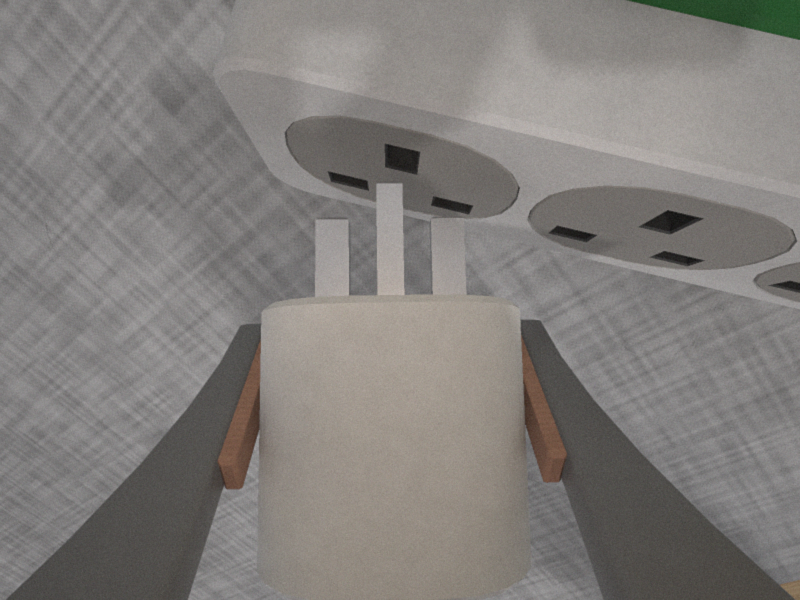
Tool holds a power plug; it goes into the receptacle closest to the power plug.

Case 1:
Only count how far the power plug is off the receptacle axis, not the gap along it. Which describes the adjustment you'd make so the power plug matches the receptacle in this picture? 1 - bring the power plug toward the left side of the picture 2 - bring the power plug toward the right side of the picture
2
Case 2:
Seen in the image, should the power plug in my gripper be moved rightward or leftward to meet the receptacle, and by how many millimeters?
Rightward, 0.8 mm
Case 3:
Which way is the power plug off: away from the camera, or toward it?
toward
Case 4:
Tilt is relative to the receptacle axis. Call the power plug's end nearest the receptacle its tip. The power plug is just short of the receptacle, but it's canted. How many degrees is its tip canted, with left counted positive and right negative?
+14°
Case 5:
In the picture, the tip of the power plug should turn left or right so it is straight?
right
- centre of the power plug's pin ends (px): (389, 203)
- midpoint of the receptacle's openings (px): (401, 176)
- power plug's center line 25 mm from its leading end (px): (391, 346)
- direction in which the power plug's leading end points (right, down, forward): [-0.02, -0.99, 0.13]
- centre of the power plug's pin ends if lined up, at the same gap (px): (391, 214)
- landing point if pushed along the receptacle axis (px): (399, 163)
